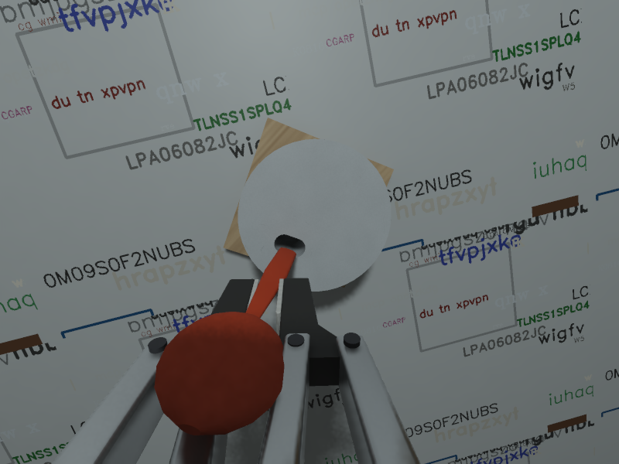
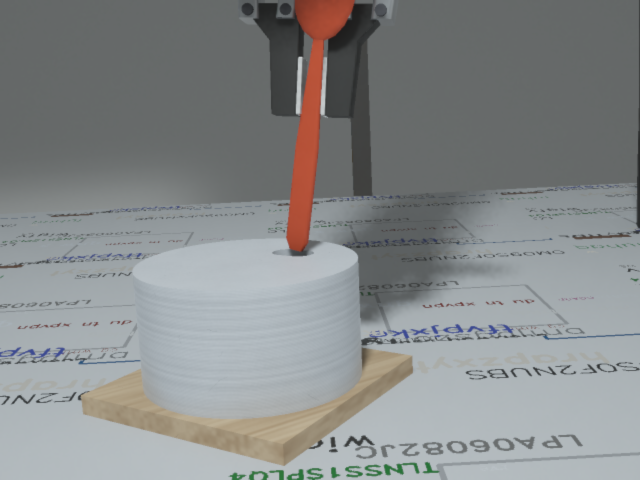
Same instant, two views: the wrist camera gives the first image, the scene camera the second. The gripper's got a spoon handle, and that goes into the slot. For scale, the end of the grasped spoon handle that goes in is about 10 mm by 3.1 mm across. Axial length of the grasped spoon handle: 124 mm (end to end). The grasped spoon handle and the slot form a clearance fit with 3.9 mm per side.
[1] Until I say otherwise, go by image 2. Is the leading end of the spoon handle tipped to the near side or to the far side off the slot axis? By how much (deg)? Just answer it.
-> far side, 3 degrees
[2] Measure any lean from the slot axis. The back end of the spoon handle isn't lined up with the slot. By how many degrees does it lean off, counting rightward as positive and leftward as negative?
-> +9°
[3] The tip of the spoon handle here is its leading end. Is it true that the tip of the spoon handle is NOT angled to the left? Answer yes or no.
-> no
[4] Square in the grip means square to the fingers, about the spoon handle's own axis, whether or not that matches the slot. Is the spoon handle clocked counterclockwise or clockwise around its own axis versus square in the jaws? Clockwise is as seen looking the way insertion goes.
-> clockwise
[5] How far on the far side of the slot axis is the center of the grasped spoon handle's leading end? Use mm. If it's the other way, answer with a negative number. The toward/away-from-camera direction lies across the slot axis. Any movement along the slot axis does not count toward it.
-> 2
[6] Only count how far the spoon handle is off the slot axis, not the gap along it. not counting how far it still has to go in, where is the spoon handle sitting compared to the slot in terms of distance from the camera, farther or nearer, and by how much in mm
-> farther, 2 mm
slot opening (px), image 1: (289, 245)
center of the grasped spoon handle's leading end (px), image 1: (288, 250)
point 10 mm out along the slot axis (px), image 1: (290, 250)
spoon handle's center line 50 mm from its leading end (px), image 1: (272, 280)
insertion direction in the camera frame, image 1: [-0.10, -0.20, 0.97]
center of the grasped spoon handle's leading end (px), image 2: (296, 249)
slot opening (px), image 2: (292, 252)
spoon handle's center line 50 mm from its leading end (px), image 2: (309, 125)
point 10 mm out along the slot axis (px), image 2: (291, 228)
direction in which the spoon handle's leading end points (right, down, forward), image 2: [-0.11, 0.96, 0.25]
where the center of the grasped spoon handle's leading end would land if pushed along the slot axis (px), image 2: (296, 251)
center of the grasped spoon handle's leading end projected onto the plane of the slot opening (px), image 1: (288, 250)
